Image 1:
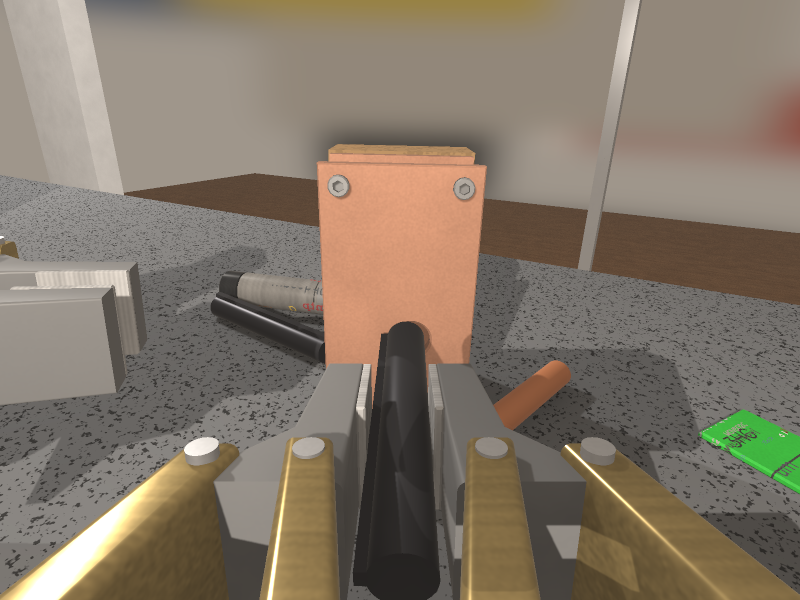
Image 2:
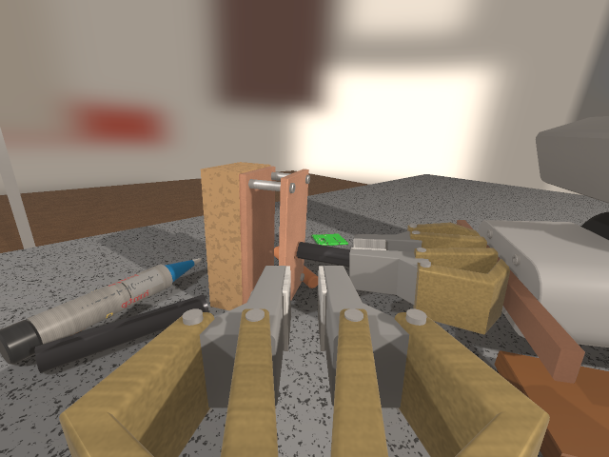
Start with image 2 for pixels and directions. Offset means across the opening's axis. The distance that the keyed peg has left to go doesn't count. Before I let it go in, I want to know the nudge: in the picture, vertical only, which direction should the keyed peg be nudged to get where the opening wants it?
Down
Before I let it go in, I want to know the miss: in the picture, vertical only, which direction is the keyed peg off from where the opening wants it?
Up
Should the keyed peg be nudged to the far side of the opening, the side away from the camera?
Yes
